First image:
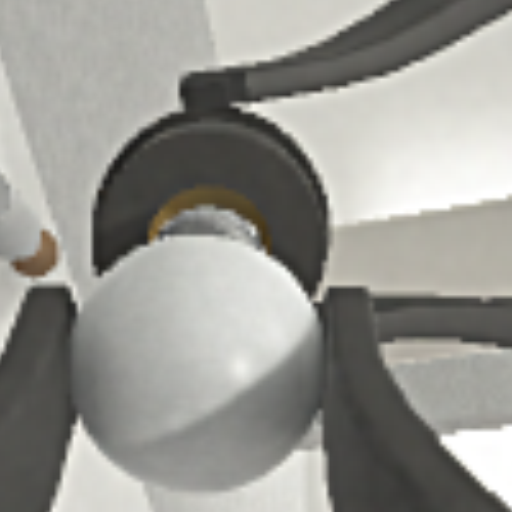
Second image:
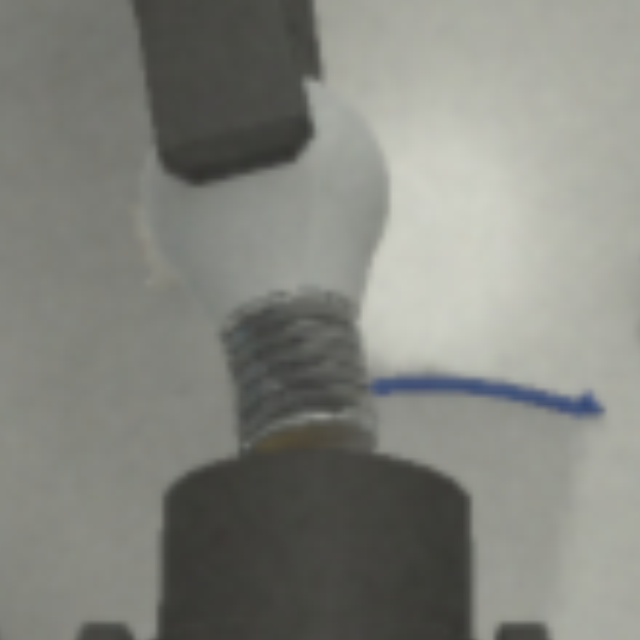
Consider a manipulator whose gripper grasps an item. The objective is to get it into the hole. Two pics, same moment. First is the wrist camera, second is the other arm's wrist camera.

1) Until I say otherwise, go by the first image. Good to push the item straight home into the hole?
No. Swing the item's tail end 10.4 degrees toward the top of the picture, pivoting on its leading end. Move the item 0.6 mm toward the top of the picture. Then push it straight in.
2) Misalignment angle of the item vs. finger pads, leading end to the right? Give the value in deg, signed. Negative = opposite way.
+0.1
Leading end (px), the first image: [208, 259]
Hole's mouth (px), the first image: [209, 247]
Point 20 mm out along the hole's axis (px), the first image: [206, 278]
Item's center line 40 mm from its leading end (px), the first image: [192, 411]
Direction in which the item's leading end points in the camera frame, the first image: [-0.01, -0.39, 0.92]
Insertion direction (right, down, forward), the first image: [-0.04, -0.22, 0.97]
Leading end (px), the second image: [312, 453]
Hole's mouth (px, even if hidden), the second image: [317, 503]
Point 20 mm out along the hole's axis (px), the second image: [320, 312]
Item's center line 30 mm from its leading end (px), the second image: [266, 193]
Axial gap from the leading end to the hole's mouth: 5.1 mm
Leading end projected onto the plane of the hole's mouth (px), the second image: [311, 503]
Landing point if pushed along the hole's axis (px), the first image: [208, 252]
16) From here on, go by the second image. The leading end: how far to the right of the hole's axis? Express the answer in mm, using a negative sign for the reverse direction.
-0.6
